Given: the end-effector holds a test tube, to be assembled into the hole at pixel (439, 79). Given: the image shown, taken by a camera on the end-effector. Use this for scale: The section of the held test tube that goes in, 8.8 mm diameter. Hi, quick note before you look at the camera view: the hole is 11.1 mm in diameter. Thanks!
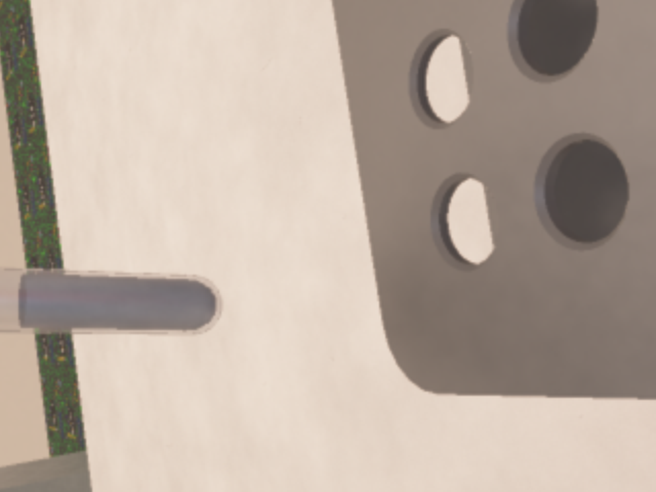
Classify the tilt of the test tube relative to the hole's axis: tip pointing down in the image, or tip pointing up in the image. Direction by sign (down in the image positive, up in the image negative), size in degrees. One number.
8

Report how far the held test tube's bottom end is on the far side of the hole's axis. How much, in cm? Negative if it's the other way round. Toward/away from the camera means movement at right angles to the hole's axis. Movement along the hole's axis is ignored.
2.37

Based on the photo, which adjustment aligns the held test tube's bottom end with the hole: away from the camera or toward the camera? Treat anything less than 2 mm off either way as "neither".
Toward

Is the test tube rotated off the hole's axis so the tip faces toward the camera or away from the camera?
Toward

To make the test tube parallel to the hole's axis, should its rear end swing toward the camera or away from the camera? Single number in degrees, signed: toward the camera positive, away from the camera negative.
4

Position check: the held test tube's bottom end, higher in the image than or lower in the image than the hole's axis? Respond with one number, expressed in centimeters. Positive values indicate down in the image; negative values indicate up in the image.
2.82

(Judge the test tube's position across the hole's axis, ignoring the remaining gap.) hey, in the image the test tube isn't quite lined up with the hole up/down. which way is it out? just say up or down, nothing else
down
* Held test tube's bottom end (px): (220, 305)
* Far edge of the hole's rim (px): (412, 87)
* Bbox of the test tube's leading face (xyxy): [215, 292, 225, 319]
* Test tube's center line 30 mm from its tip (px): (14, 300)
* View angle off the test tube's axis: 69°
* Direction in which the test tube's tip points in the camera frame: [0.95, 0.03, 0.32]

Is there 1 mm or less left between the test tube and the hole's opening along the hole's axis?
No
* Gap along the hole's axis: 2.28 cm
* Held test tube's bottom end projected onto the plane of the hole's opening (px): (350, 288)
